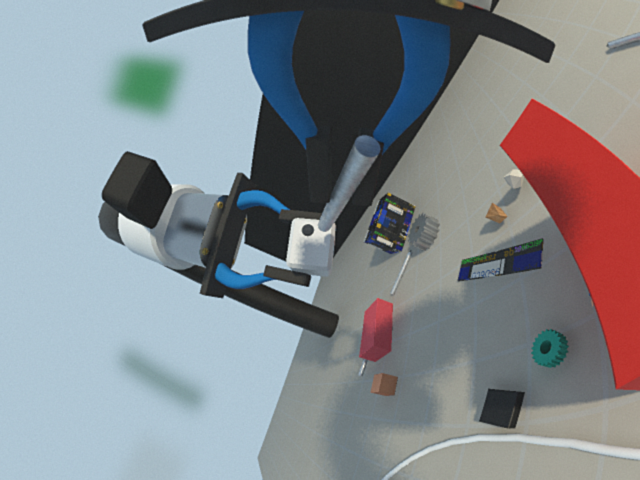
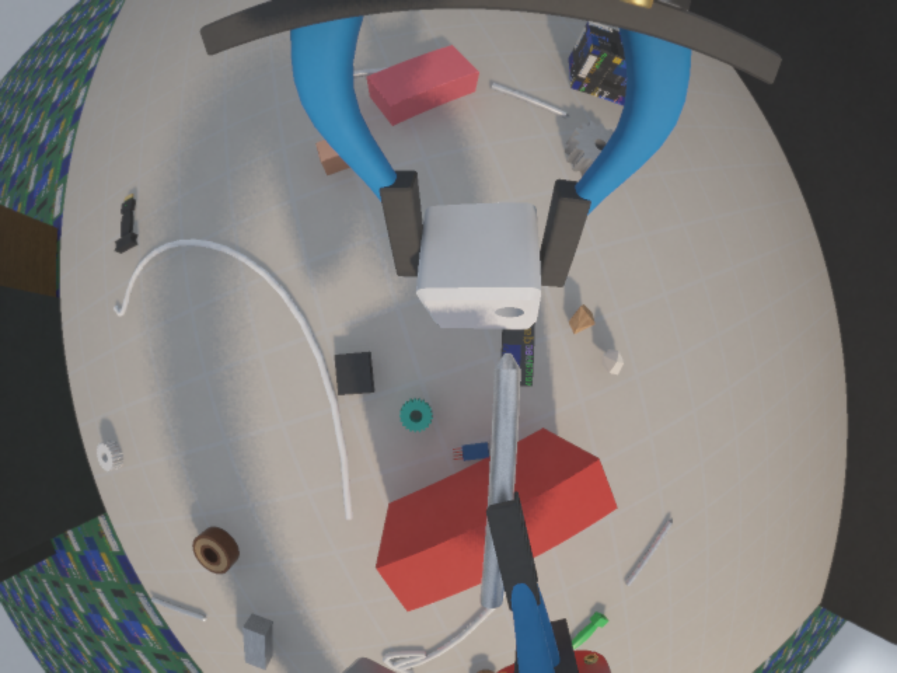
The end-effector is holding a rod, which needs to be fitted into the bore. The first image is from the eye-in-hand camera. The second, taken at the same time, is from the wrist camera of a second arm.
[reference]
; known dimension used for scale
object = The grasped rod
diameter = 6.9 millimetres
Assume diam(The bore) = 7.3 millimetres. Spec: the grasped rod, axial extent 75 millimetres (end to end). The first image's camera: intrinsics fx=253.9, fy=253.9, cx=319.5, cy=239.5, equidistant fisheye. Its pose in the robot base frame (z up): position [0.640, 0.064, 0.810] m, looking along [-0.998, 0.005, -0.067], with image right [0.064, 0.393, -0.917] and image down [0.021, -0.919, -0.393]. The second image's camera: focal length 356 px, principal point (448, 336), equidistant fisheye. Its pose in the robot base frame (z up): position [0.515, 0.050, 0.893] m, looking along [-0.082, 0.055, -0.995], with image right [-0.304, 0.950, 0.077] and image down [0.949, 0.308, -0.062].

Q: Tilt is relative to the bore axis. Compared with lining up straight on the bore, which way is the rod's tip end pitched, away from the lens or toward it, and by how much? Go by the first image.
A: Away from the lens, 4°
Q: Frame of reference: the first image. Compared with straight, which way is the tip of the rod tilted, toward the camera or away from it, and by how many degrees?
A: Away from the camera, 4°
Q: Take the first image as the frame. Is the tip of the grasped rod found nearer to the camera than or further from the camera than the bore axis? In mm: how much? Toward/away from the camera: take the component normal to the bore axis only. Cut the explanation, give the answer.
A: Nearer, 3.1 mm
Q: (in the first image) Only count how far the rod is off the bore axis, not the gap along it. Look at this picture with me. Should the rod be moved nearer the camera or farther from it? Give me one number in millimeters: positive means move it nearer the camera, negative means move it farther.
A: -3.1 mm
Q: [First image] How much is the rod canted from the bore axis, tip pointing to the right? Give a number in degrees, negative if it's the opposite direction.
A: -10
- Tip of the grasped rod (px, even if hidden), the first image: (323, 227)
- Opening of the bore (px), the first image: (307, 230)
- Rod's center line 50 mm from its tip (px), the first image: (345, 187)
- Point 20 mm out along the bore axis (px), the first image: (304, 217)
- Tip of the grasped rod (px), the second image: (507, 353)
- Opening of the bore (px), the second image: (509, 312)
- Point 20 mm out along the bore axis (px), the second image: (508, 394)
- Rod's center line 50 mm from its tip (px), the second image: (498, 532)
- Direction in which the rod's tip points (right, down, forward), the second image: [0.04, -1.00, 0.09]
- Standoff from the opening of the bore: 8.1 mm
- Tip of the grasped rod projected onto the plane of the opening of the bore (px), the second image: (508, 324)
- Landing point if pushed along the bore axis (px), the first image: (323, 232)
